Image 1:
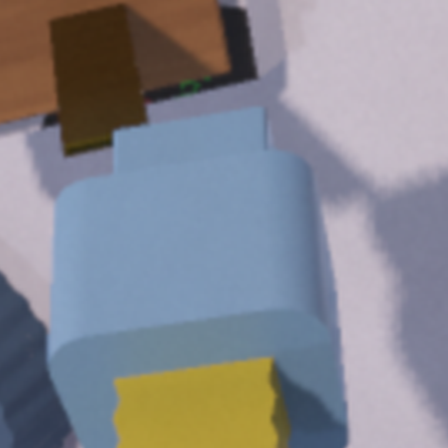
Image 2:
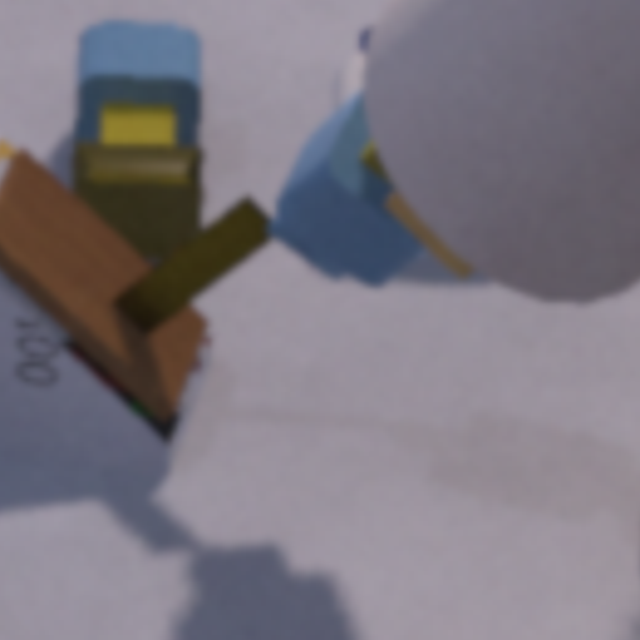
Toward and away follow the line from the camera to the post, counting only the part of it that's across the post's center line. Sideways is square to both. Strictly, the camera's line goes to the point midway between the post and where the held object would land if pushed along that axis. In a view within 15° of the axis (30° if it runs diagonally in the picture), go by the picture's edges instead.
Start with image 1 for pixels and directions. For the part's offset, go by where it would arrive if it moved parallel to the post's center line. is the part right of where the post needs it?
yes
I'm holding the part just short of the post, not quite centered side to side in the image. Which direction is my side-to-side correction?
Leftward.
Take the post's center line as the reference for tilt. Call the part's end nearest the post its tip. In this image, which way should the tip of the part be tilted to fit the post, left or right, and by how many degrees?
Left, 8 degrees
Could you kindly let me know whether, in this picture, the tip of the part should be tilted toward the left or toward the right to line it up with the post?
The tip should be tilted toward the left.
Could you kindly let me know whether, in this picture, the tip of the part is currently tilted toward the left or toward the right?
The tip is tilted toward the right.
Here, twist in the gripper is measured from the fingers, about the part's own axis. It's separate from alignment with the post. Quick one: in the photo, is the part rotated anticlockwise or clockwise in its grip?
It's rotated anticlockwise in its grip.
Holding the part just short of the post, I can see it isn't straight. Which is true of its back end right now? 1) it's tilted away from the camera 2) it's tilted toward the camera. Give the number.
1
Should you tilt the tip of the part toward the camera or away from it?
away
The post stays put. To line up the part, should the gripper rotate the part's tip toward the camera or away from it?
Rotate the tip 18° away from the camera.
